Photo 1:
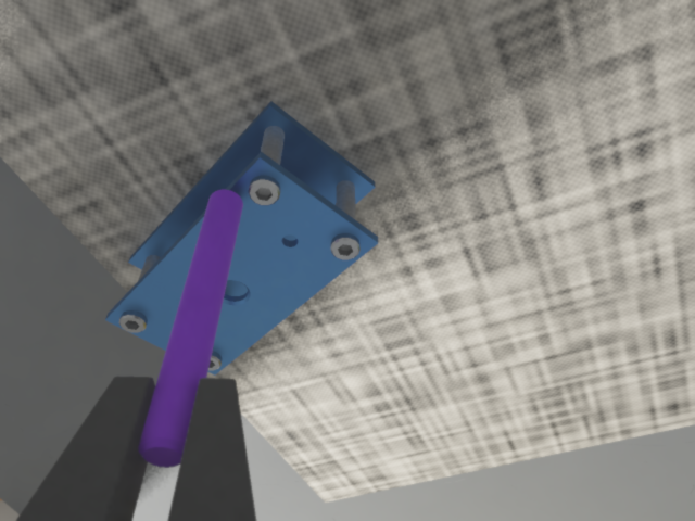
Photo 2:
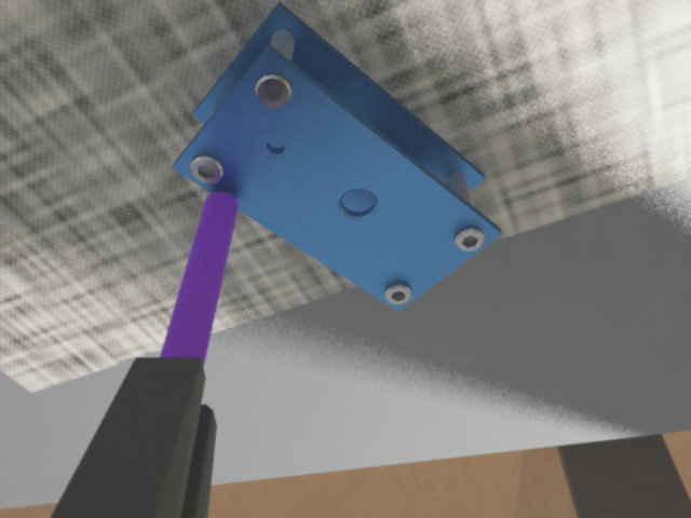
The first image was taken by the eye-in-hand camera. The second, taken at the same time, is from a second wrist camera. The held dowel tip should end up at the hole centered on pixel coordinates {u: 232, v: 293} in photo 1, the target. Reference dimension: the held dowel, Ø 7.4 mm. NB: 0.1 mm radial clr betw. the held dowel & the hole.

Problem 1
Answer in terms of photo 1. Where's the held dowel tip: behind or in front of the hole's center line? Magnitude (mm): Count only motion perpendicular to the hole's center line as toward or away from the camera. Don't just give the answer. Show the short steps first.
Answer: Photo 1: tip at (226, 200), hole at (232, 293)
Photo 2: tip at (222, 202), hole at (358, 205)
Let g be the gap along the axis, d the offset away from photo 1's camera, and s the offset to the right in photo 1
s ≈ -5.8 mm
In photo 1 it looks -19.4 mm out along the axis: 0.72 g + 0.7 d + 0.02 s = -19.4
In photo 2 it looks -29.9 mm across the axis (right is positive): 0.96 d + 0.29 s = -29.9
Solving: g = 1.8 mm, d = -29.4 mm
Answer: 29.4 mm in front
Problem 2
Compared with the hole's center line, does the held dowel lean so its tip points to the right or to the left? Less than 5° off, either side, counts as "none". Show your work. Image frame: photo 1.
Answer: Tip at (226, 200)
50 mm back along its center line: (179, 389)
If it were straight, that would be at (179, 389)
The difference has a component of 0.0 px to the left
At about 6.52 px/mm, that's 0.0 / 6.52 = 0.0 mm
Its tail end leans asin(0.0 / 50) = 0° that way
Answer: none
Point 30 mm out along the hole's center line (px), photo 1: (213, 390)
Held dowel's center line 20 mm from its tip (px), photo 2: (206, 263)
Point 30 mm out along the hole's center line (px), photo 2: (360, 301)
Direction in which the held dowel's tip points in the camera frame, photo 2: [0.00, -0.67, 0.75]
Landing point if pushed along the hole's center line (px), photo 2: (223, 197)
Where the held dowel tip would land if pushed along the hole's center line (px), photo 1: (227, 196)
